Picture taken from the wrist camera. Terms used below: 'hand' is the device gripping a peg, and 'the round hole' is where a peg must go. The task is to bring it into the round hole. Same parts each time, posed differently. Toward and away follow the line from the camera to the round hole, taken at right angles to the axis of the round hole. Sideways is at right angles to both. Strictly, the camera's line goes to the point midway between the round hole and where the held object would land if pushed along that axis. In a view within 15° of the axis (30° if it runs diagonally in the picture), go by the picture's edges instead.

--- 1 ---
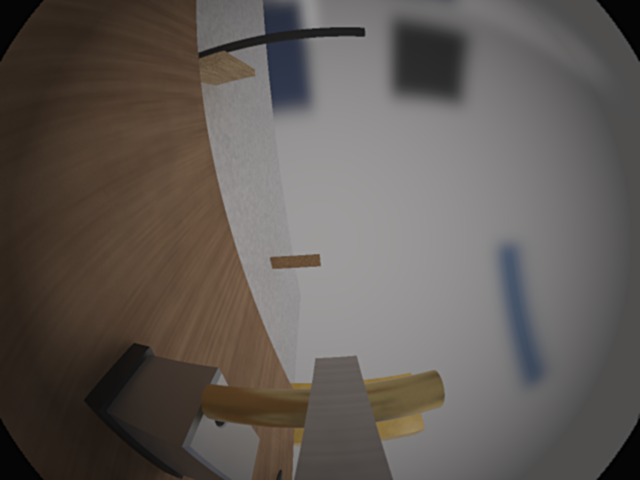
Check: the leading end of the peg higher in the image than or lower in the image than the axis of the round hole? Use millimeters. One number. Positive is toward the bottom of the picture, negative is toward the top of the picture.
-3.2
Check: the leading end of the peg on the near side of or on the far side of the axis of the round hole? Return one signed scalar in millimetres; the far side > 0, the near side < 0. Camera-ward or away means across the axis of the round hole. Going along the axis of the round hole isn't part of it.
-14.9
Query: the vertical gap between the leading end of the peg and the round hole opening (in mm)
2.9 mm

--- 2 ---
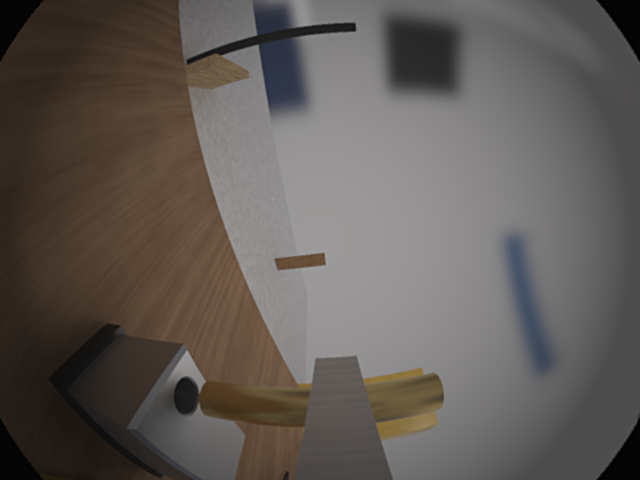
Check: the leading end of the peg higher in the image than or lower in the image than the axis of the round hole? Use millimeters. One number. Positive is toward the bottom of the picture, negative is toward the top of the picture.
-0.8
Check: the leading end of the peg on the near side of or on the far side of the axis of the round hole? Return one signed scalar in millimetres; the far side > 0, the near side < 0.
3.2
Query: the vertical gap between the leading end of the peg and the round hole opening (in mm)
7.0 mm

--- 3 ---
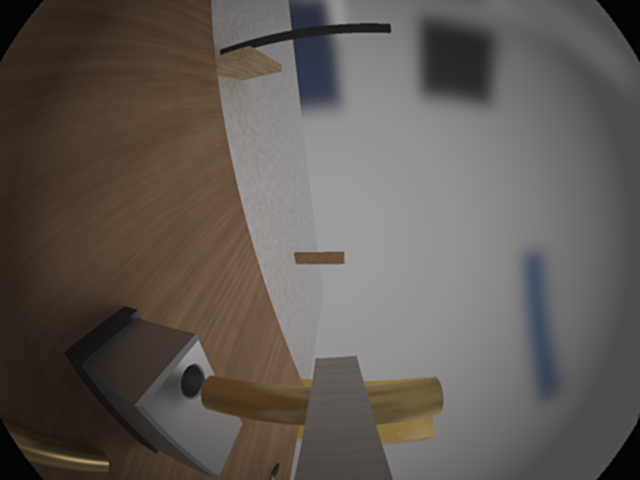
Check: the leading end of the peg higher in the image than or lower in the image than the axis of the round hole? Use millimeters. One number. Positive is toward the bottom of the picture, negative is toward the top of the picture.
1.9
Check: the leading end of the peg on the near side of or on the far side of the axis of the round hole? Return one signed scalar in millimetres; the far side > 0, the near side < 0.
-1.1
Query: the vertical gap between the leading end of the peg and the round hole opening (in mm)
9.4 mm

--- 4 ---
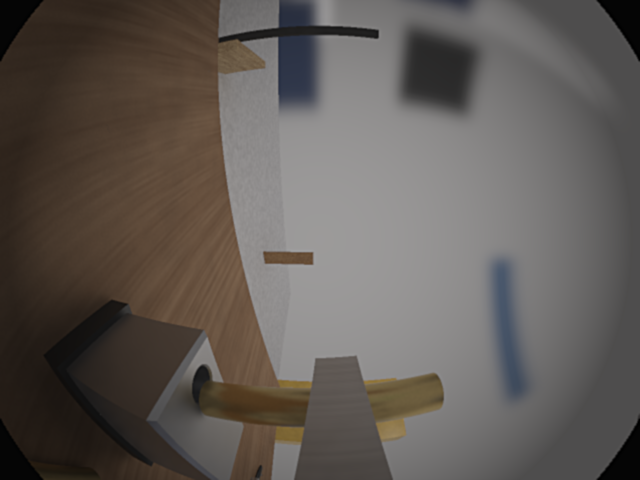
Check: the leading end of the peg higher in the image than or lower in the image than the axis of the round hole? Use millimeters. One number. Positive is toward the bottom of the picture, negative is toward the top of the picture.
4.2
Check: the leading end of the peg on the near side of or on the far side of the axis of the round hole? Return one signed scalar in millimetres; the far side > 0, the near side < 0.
4.7
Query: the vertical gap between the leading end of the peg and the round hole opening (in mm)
0.7 mm

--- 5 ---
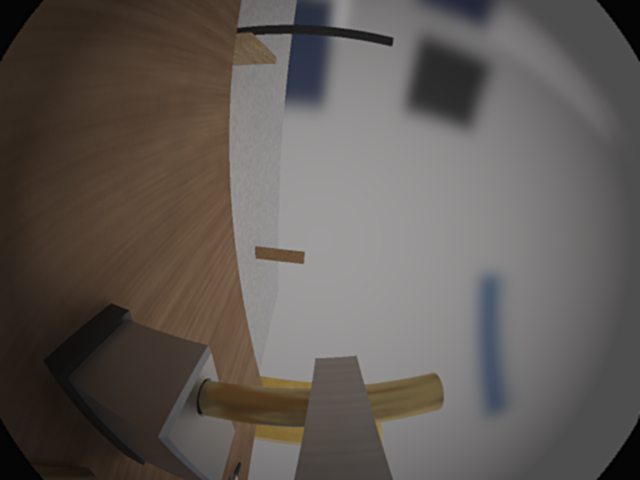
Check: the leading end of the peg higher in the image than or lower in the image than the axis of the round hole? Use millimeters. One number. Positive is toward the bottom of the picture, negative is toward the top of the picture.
-0.1
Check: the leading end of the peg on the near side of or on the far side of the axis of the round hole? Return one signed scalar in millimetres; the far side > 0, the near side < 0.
0.0
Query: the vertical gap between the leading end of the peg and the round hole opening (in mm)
1.4 mm

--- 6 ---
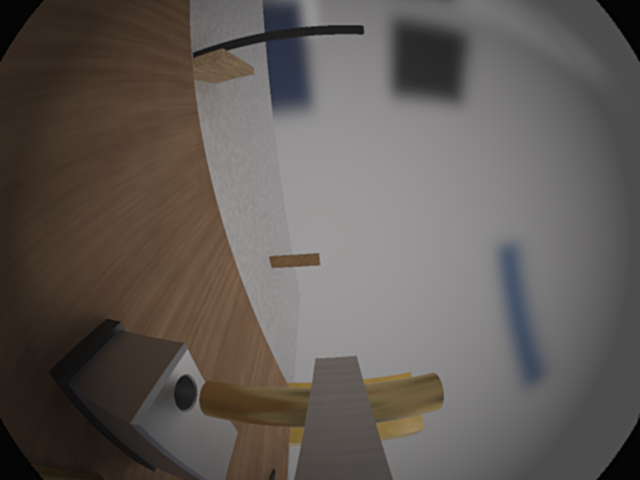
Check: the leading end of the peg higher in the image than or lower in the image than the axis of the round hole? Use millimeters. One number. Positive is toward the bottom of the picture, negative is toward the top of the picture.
0.0
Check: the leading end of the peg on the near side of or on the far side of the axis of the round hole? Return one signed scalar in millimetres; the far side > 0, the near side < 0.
0.0
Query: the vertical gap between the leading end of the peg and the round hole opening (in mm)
9.6 mm
